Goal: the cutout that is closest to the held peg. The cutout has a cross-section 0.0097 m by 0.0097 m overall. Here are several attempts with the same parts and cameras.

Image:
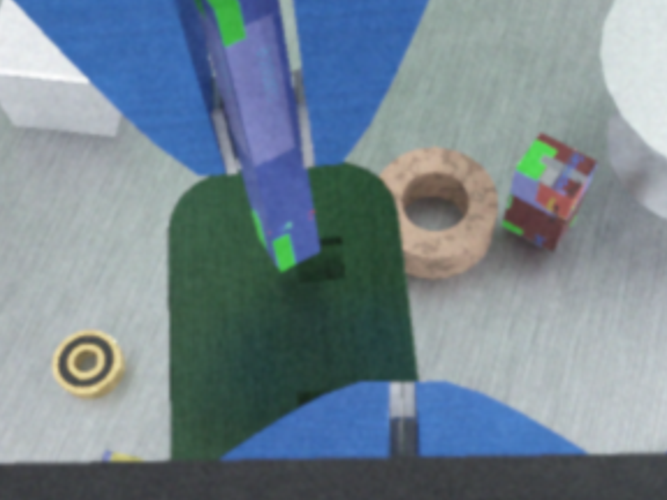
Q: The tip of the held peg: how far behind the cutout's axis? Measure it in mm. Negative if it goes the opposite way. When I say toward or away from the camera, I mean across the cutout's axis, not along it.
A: -0.7
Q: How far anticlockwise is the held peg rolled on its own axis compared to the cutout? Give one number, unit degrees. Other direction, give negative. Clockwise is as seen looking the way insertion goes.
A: 25
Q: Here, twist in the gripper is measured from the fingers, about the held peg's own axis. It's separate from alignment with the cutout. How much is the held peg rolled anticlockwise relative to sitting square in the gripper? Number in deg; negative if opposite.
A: 25
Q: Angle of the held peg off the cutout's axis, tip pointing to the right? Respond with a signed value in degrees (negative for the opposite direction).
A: 0
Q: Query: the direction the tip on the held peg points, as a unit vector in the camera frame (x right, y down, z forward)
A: [0.02, 0.44, 0.90]
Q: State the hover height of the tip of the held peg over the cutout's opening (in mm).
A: 10.3

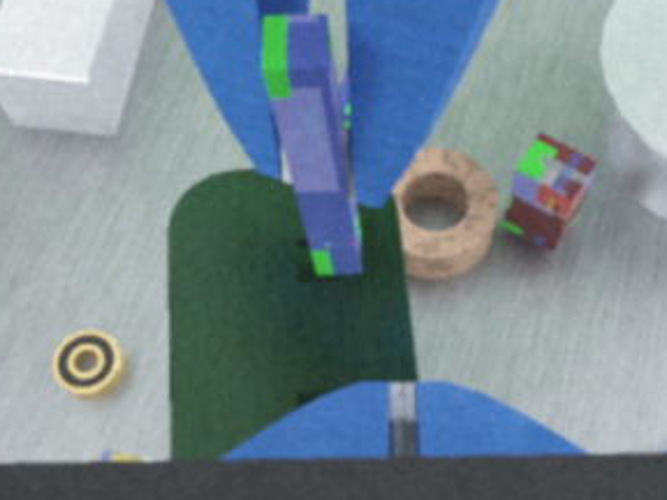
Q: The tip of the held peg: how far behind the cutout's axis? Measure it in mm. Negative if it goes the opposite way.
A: -0.8
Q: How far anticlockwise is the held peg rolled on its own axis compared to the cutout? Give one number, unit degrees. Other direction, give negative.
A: -5
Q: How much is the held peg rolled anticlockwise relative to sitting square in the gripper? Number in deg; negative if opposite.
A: 23
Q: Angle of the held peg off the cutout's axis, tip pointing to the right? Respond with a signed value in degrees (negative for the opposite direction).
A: 2
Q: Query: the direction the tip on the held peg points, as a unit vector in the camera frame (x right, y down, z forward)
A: [0.05, 0.36, 0.93]
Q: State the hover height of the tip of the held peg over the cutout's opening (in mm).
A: 2.6

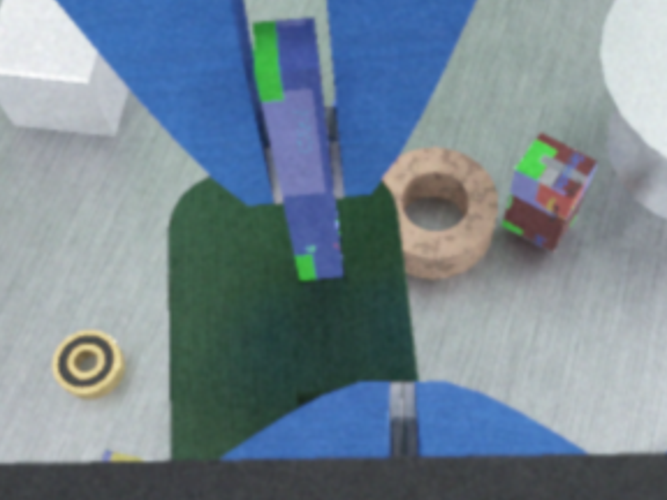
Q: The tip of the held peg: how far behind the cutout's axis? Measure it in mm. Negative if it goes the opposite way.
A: 0.0
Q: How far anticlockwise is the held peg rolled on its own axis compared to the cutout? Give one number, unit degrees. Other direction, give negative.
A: 0
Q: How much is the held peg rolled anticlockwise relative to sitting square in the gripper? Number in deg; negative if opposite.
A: 0
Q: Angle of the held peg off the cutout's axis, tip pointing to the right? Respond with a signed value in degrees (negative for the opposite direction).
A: 0
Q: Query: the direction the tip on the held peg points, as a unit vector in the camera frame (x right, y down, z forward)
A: [0.01, 0.38, 0.93]
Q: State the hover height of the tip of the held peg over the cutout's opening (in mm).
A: 0.2

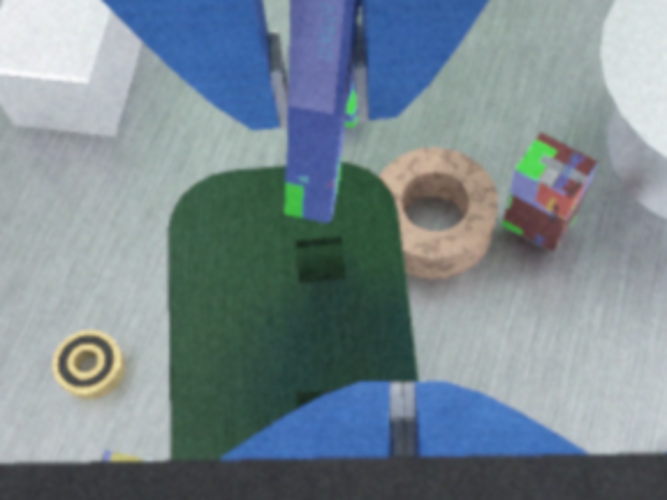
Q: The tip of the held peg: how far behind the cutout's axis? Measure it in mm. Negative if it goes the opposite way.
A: 5.9
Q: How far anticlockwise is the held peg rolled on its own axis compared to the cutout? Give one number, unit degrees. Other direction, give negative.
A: -15
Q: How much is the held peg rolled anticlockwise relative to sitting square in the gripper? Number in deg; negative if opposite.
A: -15
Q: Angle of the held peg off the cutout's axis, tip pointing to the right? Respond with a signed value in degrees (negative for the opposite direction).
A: -7
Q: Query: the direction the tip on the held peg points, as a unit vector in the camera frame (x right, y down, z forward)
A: [-0.11, 0.40, 0.91]
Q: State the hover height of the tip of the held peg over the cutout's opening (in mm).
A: 14.4

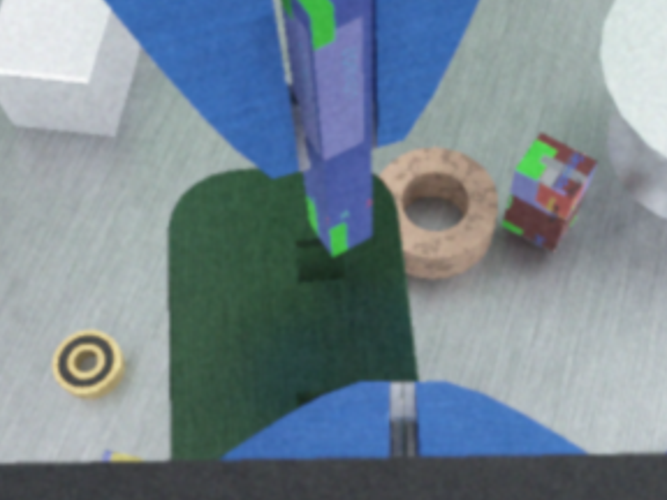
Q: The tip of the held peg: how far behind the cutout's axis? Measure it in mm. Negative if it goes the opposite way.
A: 0.2
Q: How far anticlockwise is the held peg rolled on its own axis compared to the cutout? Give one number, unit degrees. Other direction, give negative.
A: 26
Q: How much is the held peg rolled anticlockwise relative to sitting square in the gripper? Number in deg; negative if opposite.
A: 12
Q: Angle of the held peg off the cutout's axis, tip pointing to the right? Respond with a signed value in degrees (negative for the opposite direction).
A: -1
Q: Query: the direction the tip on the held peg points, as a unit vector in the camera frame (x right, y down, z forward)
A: [-0.01, 0.38, 0.93]
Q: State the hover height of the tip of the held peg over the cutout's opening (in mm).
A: 11.5

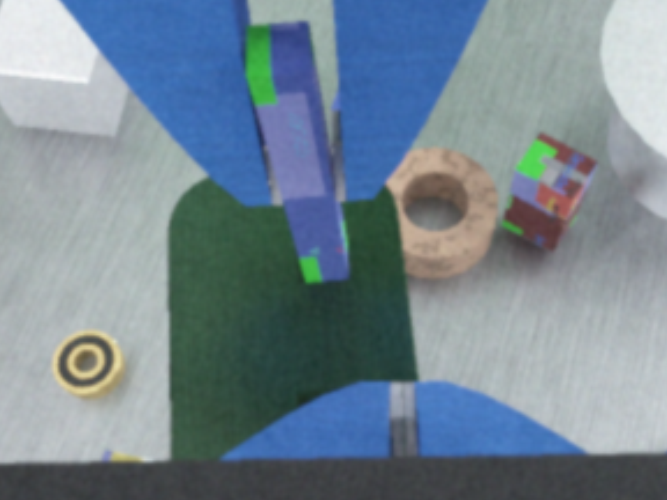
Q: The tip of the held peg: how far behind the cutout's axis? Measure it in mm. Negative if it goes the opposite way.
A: -0.8
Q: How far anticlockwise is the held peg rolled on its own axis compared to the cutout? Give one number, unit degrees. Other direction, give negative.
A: -2
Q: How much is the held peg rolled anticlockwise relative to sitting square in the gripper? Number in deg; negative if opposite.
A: 0
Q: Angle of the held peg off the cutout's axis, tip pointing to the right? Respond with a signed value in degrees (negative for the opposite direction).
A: 2
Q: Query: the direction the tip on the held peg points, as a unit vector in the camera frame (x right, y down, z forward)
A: [0.04, 0.37, 0.93]
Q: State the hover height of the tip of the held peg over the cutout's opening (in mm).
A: 0.3

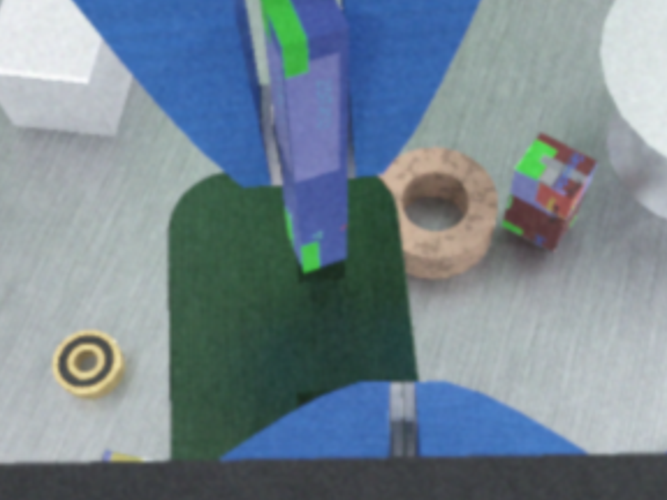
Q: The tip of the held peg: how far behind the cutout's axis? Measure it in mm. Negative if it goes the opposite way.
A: -2.7
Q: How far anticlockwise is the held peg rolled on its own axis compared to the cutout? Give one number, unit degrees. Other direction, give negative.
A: 16
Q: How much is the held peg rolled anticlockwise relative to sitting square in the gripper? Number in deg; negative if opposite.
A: 16
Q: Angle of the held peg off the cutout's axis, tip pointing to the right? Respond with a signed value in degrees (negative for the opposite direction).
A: -3
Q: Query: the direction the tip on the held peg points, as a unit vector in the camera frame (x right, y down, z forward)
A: [-0.04, 0.36, 0.93]
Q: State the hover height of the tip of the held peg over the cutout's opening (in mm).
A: 11.5

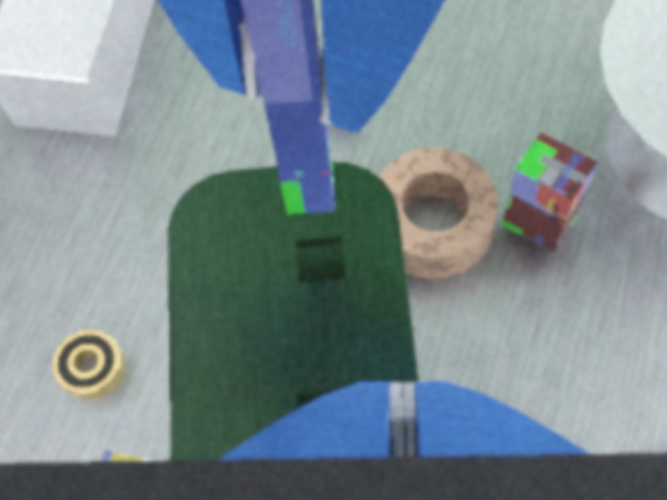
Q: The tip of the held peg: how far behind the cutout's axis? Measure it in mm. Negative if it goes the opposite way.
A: 3.9
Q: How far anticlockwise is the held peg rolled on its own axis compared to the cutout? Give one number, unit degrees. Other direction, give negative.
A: -2
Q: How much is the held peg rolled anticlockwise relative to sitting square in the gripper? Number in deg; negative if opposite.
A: 26
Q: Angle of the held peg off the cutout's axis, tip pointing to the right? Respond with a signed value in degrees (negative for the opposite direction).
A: 0
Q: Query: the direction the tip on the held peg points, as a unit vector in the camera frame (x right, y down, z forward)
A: [0.01, 0.38, 0.93]
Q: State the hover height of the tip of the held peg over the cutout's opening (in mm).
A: 20.5
